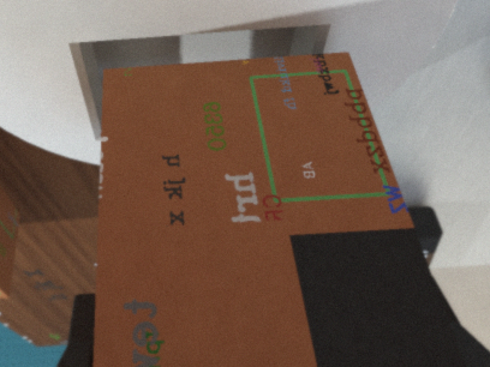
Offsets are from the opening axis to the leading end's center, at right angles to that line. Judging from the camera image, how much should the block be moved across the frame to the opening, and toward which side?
5.6 mm toward the left
